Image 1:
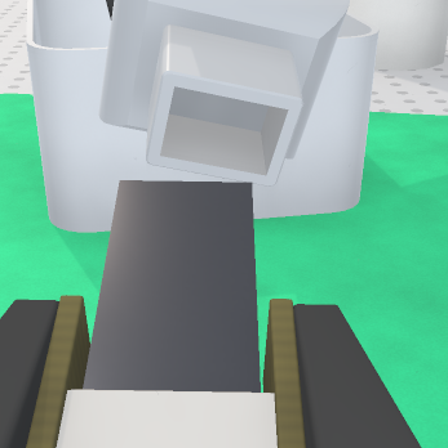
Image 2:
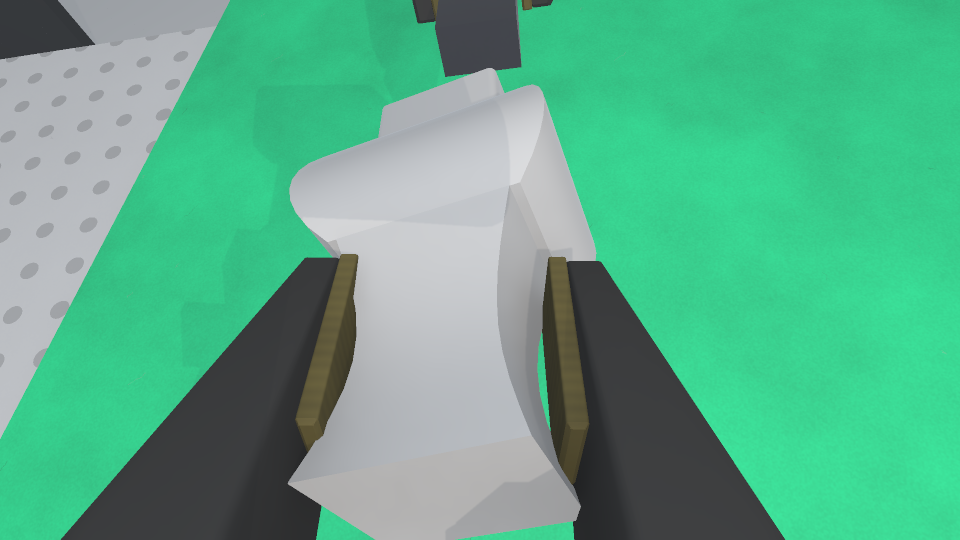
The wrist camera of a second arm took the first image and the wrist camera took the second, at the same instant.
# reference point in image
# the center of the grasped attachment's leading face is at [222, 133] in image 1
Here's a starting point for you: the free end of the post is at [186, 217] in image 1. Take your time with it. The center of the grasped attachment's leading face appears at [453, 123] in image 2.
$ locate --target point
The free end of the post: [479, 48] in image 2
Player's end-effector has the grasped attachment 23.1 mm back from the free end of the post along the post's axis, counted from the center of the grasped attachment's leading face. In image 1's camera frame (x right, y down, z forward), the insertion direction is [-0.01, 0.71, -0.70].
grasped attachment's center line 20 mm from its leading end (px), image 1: [218, 70]
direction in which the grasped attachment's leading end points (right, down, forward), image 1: [0.03, 0.72, -0.69]
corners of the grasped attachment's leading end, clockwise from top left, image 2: [380, 106], [493, 65], [522, 138], [419, 172]
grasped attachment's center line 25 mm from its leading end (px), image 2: [452, 217]
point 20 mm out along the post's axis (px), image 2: [477, 104]
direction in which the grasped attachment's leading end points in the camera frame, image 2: [-0.02, -0.74, 0.67]
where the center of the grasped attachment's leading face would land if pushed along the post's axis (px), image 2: [458, 56]
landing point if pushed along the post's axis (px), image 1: [222, 226]

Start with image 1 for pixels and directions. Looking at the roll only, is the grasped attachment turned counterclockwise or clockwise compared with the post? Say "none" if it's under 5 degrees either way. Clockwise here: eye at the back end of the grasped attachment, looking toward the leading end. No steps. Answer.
counterclockwise

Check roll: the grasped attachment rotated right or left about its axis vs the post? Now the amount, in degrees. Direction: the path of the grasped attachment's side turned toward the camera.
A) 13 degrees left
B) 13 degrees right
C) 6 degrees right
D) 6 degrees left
B

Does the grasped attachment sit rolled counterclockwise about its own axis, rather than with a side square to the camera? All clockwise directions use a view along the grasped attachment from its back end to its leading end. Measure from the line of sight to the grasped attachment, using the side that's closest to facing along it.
yes

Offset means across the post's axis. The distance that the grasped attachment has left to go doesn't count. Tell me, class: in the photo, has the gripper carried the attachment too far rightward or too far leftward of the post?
It has carried it too far rightward.

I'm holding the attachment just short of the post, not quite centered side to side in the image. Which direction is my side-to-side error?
Rightward.

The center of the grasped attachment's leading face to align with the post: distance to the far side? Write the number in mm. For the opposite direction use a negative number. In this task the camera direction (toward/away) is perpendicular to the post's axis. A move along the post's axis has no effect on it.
-1.1

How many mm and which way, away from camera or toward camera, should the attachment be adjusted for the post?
1.1 mm toward the camera.

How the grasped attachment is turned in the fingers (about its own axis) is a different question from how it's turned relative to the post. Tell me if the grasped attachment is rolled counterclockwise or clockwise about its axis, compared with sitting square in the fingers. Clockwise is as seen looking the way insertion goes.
counterclockwise

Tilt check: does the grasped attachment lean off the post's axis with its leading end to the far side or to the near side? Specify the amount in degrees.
far side, 1 degree
